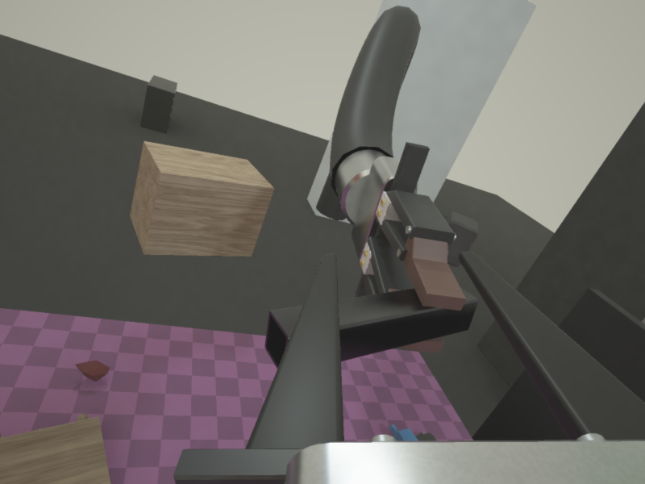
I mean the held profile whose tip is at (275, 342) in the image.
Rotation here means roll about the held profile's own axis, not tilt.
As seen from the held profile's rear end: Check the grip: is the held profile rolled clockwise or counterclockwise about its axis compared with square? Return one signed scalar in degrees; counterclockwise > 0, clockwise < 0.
-8

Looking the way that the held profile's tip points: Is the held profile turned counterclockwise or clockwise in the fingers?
clockwise

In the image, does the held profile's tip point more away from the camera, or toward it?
toward

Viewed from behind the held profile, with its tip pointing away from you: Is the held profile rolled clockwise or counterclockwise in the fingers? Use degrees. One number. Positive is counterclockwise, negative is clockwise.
-8
